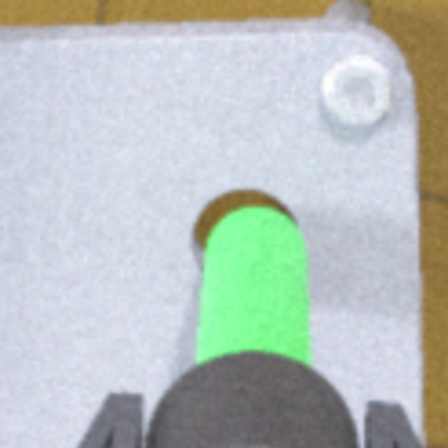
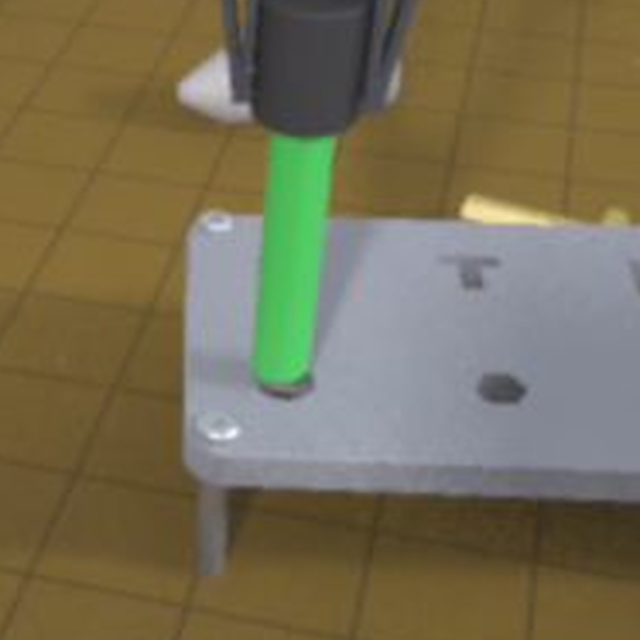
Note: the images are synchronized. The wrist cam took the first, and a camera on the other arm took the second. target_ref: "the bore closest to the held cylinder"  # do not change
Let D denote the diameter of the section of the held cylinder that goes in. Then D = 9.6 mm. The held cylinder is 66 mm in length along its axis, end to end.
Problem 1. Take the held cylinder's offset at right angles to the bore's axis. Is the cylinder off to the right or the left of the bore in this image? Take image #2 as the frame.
The left
